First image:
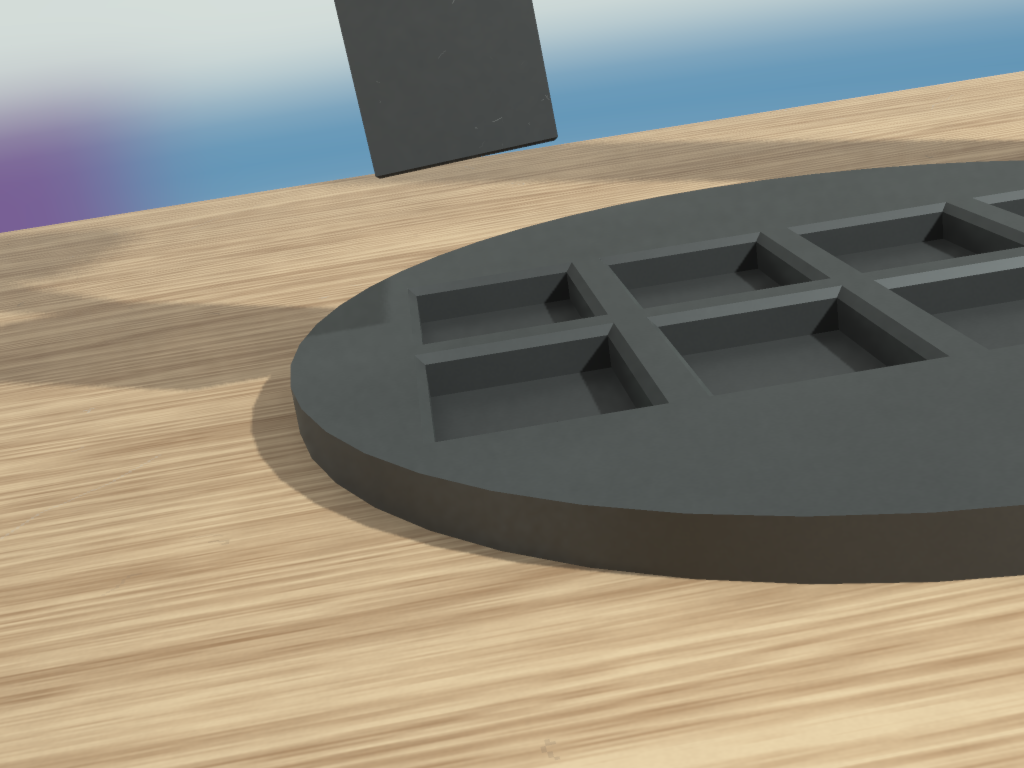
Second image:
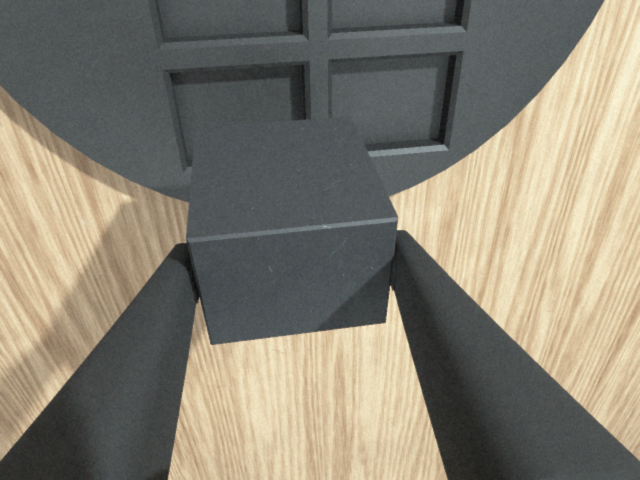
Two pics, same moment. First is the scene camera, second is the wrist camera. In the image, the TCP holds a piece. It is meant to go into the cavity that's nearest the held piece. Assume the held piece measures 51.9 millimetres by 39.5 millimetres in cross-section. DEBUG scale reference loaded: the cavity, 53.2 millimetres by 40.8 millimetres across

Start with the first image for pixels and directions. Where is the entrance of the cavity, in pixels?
[499, 300]
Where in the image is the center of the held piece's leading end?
[460, 145]
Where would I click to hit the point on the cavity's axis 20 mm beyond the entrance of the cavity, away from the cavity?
[488, 221]
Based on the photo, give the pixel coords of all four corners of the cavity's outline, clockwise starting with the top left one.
[415, 288], [565, 264], [597, 313], [421, 342]
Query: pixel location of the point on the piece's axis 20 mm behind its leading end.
[441, 58]
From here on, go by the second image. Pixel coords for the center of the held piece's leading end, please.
[278, 171]
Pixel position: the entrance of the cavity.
[243, 119]
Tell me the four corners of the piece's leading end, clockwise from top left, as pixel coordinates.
[198, 128], [348, 117], [345, 208], [214, 221]
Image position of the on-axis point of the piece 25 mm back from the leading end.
[285, 212]
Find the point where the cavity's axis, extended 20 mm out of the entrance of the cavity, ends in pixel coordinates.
[245, 139]
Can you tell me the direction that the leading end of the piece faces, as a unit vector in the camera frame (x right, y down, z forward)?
[-0.16, -0.63, 0.76]
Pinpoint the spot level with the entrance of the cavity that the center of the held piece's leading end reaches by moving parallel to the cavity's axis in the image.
[269, 127]
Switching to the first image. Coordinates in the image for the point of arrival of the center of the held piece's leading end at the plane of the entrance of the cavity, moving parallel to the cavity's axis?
[485, 313]
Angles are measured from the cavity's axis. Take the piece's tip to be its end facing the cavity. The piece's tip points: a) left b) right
b
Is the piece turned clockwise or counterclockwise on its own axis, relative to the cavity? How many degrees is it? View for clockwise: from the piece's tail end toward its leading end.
0 degrees
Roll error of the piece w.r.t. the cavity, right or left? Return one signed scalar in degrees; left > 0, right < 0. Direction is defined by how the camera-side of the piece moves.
0
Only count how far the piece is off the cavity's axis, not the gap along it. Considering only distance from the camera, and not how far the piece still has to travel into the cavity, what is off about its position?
It is too close to the camera
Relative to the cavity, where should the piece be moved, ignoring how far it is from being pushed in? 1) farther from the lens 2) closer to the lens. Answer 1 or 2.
1
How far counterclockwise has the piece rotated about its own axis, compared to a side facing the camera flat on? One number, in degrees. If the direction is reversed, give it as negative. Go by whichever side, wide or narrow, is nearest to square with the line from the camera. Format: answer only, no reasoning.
2
